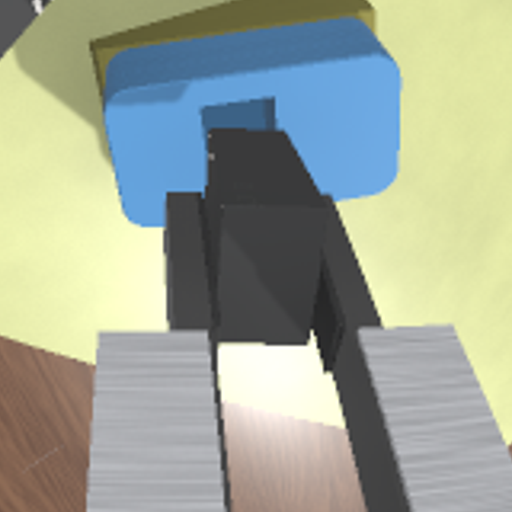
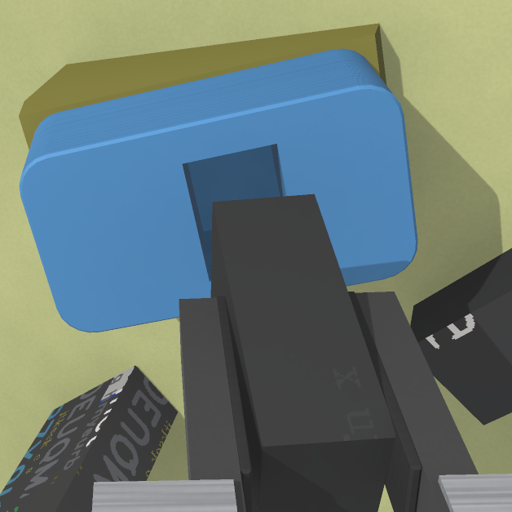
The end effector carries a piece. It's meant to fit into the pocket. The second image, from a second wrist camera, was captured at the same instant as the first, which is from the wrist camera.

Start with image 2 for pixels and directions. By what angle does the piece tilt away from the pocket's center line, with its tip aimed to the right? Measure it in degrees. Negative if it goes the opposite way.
-1

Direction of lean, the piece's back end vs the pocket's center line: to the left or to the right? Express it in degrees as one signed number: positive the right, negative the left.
1

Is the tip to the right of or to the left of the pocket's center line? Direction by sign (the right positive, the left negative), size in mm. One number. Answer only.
1.6

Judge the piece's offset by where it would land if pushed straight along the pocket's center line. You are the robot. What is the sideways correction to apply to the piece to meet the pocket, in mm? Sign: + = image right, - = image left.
-1.6 mm

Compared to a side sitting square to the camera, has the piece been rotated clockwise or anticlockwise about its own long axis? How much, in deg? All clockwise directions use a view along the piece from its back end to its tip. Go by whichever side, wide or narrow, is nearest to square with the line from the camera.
clockwise, 13°

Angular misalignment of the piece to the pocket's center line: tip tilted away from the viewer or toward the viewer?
toward

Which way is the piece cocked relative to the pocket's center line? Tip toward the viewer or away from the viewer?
toward

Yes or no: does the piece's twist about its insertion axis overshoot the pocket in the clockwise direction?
Yes

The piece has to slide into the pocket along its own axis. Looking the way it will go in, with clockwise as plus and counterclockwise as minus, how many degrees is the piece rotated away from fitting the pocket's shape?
+10°

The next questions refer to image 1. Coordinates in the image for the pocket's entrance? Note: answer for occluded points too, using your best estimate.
(242, 149)

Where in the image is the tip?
(243, 183)

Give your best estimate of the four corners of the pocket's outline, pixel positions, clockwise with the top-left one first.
(199, 107), (274, 96), (280, 187), (211, 197)

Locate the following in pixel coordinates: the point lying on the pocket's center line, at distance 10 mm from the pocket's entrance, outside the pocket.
(247, 172)

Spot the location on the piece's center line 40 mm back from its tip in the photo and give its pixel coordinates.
(264, 263)

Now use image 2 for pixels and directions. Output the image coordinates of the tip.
(259, 252)

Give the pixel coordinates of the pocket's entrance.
(241, 215)

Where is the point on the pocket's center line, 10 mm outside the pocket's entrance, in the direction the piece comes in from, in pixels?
(247, 241)

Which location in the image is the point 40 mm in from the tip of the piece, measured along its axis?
(310, 457)

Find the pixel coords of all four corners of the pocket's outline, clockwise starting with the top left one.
(182, 163), (277, 143), (298, 264), (209, 281)

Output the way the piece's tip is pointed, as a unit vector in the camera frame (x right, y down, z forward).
[-0.03, -0.65, 0.76]

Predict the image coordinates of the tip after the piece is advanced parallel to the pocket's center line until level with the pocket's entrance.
(250, 215)

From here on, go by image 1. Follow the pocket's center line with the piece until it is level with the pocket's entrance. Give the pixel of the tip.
(235, 149)
